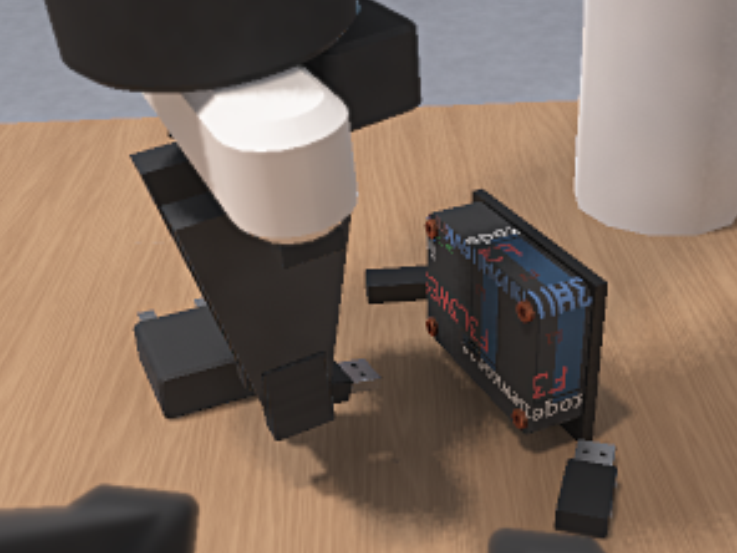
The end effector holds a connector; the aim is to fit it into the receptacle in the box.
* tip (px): [371, 373]
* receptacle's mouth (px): [470, 344]
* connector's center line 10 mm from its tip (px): [345, 377]
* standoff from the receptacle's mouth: 0.037 m
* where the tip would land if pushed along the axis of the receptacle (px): [470, 344]
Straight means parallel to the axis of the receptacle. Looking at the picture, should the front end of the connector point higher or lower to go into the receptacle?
higher
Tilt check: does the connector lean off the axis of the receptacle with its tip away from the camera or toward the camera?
away
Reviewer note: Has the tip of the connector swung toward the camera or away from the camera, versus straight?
The tip has swung 13° away from the camera.
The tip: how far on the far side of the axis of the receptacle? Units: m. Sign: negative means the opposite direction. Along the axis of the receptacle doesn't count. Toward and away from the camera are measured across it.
0.000
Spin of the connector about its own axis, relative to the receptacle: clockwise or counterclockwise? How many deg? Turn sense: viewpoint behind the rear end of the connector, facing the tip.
Unclear from this view: probably between 20 degrees clockwise and 12 degrees counterclockwise. A closer look or another angle would help.
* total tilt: 14 degrees
